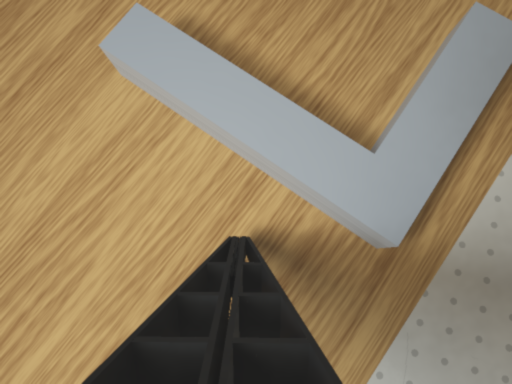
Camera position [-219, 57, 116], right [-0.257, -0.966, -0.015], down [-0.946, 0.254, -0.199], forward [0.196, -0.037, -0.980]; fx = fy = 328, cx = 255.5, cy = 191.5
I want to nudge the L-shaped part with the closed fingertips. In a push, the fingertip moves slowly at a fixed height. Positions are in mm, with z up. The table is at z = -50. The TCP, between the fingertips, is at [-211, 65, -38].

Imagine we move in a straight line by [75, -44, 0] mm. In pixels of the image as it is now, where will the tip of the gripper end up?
[285, 80]

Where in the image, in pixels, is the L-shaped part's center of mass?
[323, 117]

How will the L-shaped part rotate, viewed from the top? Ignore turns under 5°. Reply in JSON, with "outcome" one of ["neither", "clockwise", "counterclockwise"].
{"outcome": "clockwise"}

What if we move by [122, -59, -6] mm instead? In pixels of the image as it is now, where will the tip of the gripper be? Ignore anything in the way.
[287, 6]

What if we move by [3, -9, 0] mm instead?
[256, 233]

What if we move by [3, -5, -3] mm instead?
[249, 235]
